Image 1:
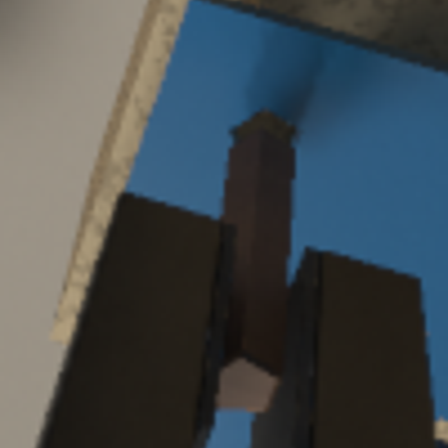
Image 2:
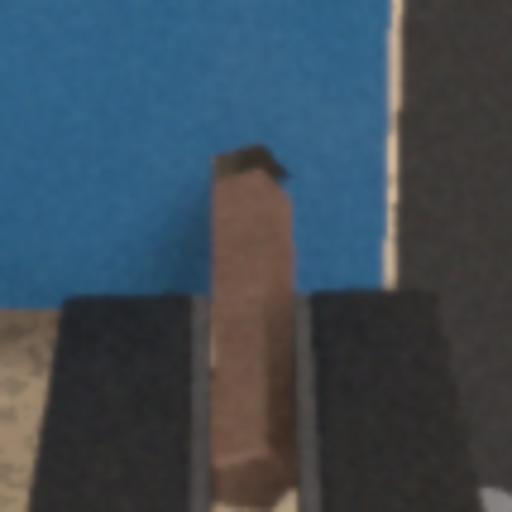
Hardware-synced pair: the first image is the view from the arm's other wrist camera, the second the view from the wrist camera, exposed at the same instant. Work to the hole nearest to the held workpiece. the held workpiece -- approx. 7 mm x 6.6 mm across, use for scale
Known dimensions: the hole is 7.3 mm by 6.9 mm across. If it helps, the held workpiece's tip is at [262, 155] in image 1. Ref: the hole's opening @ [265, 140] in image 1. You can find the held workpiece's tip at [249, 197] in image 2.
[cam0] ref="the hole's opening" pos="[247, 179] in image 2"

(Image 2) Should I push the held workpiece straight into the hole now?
Yes. It's lined up and straight, so push it straight in.
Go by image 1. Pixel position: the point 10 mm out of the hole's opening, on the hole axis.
[260, 198]
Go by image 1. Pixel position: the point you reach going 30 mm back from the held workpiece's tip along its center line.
[245, 354]
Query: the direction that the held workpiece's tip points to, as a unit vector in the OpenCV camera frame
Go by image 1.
[0.05, -0.38, 0.92]
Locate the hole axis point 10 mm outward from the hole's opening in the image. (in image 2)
[248, 251]
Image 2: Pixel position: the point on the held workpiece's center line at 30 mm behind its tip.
[251, 445]
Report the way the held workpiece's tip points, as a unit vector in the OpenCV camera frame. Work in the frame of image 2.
[-0.04, -0.54, 0.84]
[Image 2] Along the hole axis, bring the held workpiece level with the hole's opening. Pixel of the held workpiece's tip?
[248, 179]
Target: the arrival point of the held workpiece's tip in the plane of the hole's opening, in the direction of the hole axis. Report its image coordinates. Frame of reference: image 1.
[264, 140]
